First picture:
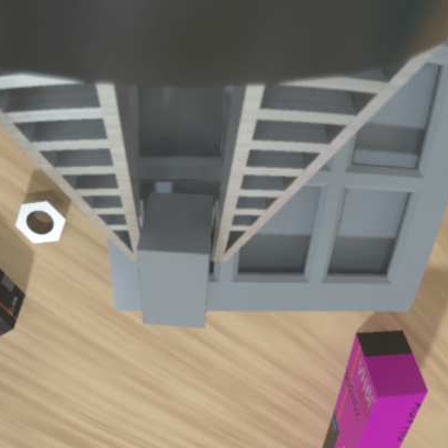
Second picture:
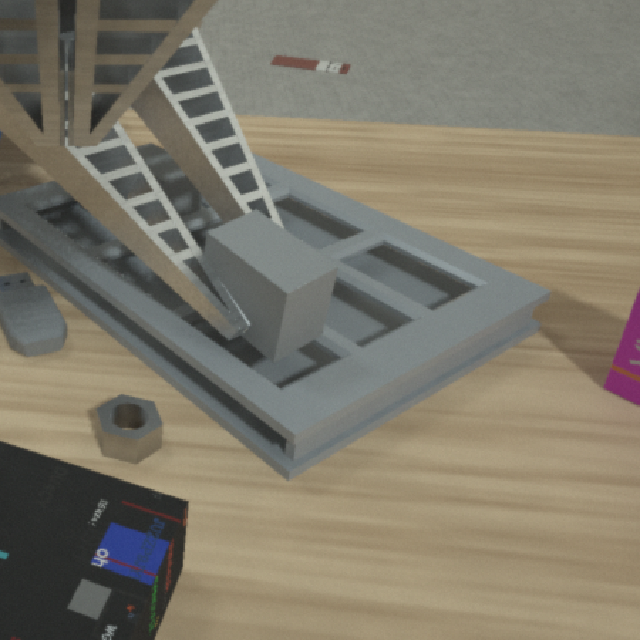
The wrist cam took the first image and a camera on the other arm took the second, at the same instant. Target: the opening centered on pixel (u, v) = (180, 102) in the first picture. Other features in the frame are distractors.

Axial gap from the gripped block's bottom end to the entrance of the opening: 4 mm
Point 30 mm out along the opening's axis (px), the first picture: [180, 143]
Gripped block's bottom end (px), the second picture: [258, 317]
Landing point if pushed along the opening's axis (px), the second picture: [257, 328]

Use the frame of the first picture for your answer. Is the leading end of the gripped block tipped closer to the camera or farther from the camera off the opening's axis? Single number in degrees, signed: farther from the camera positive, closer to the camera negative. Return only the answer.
-8

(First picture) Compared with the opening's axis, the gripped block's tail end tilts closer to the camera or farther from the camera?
Farther
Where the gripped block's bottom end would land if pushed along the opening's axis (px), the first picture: [181, 225]

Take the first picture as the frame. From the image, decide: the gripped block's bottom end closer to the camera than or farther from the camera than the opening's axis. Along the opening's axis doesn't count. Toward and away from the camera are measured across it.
Farther

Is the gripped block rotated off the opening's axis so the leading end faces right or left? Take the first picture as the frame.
Right

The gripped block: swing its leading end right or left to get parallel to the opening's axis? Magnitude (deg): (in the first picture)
5° left
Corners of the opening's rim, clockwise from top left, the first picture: [135, 41], [226, 41], [220, 160], [138, 160]
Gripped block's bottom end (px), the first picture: [181, 232]
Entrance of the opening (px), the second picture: [164, 268]
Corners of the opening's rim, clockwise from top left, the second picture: [101, 255], [158, 235], [230, 281], [171, 306]
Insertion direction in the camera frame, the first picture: [-0.01, -0.65, 0.76]
